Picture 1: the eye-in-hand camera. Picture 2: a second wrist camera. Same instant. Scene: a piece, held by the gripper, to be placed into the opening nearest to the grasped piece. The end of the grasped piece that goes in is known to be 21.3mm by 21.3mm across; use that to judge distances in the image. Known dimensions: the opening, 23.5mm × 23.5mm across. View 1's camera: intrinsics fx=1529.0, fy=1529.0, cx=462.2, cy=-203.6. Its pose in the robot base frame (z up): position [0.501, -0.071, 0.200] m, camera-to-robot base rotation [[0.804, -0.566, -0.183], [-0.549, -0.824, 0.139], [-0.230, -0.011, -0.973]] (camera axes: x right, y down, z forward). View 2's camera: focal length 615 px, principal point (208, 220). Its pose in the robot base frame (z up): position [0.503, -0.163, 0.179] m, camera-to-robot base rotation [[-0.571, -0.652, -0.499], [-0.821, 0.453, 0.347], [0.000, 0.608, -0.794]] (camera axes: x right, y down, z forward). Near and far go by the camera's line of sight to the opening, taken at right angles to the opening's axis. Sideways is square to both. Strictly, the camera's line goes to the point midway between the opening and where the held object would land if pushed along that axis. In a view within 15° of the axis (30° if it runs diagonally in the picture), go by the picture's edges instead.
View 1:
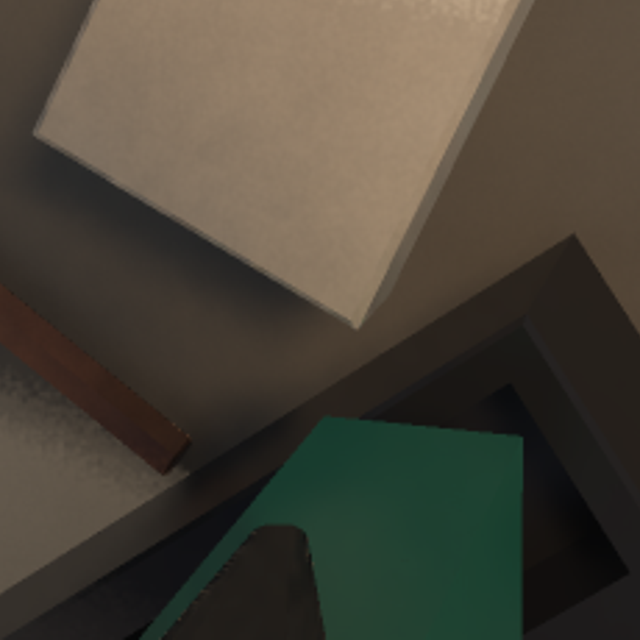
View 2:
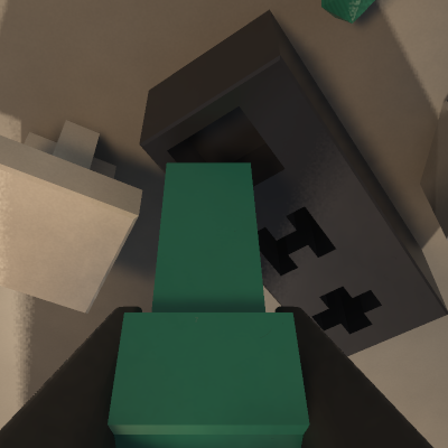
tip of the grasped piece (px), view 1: (421, 529)
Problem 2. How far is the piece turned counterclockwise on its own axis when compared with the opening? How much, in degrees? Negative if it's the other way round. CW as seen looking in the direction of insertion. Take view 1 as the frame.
-34.8
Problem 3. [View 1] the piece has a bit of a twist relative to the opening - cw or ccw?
cw
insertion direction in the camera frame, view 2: [0.00, -0.61, 0.79]
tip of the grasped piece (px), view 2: (208, 197)
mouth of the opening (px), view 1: (483, 528)
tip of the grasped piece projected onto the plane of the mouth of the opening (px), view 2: (208, 171)
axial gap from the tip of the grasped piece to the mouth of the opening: 1.21 cm
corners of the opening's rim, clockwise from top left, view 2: (166, 150), (239, 106), (285, 169), (215, 207)
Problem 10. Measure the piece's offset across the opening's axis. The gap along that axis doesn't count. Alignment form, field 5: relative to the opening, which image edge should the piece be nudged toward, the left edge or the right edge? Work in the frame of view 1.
Right edge
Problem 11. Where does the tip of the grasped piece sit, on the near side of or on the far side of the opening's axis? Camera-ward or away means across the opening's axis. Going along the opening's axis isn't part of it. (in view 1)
near side
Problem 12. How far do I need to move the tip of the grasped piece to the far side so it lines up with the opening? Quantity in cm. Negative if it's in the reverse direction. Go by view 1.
0.27
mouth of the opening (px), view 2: (226, 160)
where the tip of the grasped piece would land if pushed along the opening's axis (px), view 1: (449, 479)
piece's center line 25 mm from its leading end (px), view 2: (208, 259)
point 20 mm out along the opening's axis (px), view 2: (228, 202)
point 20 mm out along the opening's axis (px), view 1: (438, 621)
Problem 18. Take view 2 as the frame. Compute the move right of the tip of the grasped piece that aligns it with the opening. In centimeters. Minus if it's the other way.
0.51
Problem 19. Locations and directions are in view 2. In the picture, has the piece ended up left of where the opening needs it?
Yes
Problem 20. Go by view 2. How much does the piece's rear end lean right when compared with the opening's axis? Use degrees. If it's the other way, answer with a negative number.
0.0
